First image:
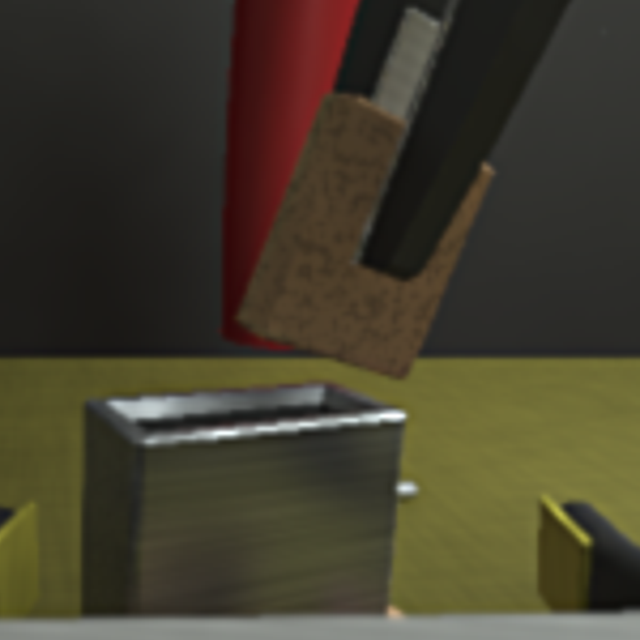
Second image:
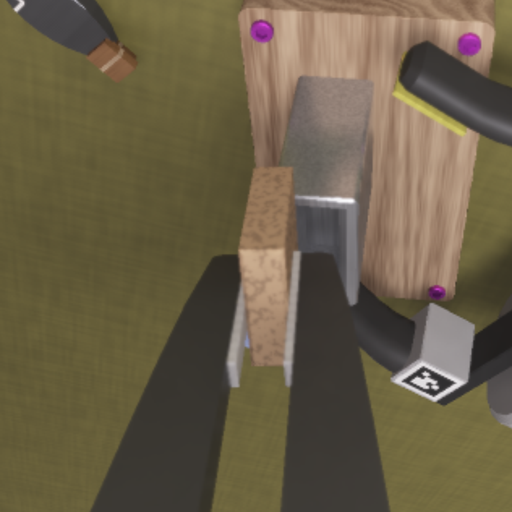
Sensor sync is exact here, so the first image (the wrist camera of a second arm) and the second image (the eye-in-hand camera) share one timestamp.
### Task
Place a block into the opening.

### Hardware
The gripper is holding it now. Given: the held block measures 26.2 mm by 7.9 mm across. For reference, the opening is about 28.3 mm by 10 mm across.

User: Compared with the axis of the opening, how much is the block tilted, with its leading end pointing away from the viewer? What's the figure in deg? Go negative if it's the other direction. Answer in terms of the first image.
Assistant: -4
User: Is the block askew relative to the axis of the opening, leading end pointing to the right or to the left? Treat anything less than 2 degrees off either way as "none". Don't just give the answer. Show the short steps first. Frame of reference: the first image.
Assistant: Leading end at [323, 353]
10 mm back along its center line: [349, 288]
If it were straight, that would be at [328, 283]
The difference has a component of 22.1 px to the right
At about 7.15 px/mm, that's 22.1 / 7.15 = 3.1 mm
Its tail end leans asin(3.1 / 10) = 18° that way, so its leading end points to the left
So: left
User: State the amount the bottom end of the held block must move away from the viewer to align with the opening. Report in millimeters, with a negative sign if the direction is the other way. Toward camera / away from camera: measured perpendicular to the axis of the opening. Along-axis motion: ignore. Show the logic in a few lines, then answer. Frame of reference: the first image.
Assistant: The first image: leading end at [323, 353], opening at [247, 406]
The second image: leading end at [278, 220], opening at [316, 254]
Let g be the gap along the axis, d the offset away from the first image's camera, and s the offset to the right in the first image
s ≈ 9.7 mm
In the first image it looks 7.9 mm out along the axis: 0.97 g + 0.25 d - 0.01 s = 7.9
In the second image it looks -9.4 mm across the axis (right is positive): -0.92 d + 0.39 s = -9.4
Solving: g = 4.6 mm, d = 14.3 mm
So: -14.3
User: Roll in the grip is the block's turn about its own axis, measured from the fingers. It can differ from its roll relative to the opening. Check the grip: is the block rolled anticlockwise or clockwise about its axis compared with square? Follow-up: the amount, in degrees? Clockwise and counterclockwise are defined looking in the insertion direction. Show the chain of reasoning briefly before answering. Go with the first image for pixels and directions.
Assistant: Across its leading end, its midline runs from [252, 332] to [386, 372]
Square in the fingers, that would run from [252, 332] to [386, 372]
So it's rolled about 0°
So: 0 degrees
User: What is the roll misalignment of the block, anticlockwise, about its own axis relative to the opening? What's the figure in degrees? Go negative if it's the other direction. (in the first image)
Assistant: 2
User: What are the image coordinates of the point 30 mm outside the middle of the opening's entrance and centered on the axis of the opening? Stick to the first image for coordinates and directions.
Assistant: [260, 164]
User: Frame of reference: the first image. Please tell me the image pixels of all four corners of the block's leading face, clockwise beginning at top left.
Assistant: [241, 325], [373, 366], [399, 380], [264, 339]
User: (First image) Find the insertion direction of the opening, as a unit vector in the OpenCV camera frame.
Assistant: [-0.06, 0.98, 0.19]
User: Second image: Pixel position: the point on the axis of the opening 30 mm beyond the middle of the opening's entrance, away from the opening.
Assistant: [298, 363]
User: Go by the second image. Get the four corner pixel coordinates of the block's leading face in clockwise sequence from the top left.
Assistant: [258, 168], [289, 168], [296, 268], [267, 269]
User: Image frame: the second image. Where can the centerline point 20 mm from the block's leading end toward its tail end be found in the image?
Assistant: [271, 272]
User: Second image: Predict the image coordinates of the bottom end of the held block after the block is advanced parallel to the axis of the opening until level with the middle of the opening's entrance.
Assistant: [281, 205]
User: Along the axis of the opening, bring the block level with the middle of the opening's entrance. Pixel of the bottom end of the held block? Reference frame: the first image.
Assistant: [321, 384]
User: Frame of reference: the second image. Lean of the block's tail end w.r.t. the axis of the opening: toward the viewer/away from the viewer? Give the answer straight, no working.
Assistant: toward
